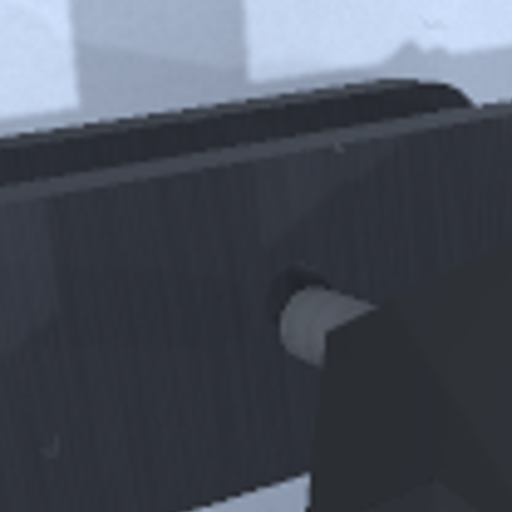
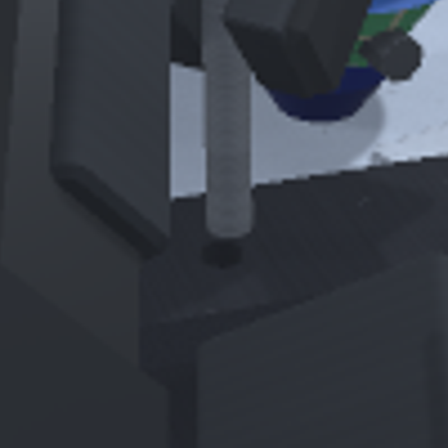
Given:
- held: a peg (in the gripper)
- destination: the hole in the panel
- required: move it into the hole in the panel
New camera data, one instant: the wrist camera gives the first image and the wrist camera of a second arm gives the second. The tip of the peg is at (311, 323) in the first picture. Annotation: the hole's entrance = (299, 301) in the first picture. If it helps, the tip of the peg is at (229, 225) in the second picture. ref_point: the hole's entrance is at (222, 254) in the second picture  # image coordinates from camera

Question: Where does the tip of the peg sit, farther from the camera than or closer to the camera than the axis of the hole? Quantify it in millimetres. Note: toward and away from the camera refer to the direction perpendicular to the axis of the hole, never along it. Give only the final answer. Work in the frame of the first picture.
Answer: 0.8 mm closer
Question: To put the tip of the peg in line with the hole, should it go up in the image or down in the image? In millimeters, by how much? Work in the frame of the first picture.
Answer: 1.5 mm up
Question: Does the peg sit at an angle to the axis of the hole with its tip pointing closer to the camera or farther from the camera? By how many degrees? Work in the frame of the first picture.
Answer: Hard to tell from this view: probably between 7.0 deg closer and 22.0 deg farther. A closer look or another angle would help.
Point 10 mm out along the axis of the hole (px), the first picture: (362, 322)
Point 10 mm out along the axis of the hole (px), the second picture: (223, 194)
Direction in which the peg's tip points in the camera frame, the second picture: [0.03, 0.84, 0.54]
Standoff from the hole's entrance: 4.0 mm
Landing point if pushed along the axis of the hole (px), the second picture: (229, 249)
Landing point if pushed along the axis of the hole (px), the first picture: (287, 315)
